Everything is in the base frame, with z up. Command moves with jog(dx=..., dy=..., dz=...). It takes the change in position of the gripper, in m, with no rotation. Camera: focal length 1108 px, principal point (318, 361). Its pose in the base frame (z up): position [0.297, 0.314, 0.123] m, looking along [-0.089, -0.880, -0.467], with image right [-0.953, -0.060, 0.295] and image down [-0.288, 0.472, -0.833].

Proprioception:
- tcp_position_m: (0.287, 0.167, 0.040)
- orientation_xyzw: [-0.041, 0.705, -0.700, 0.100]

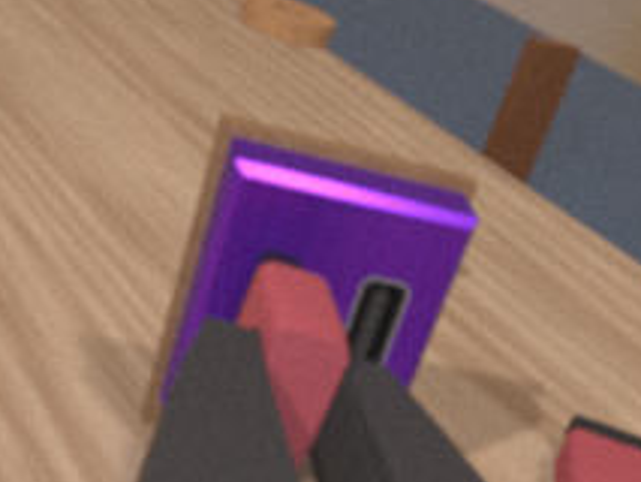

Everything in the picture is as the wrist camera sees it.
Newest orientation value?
[-0.041, 0.705, -0.700, 0.100]
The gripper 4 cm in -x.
jog(dx=-0.040, dy=0.000, dz=0.000)
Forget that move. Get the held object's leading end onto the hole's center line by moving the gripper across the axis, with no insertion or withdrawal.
jog(dx=-0.020, dy=-0.004, dz=-0.002)
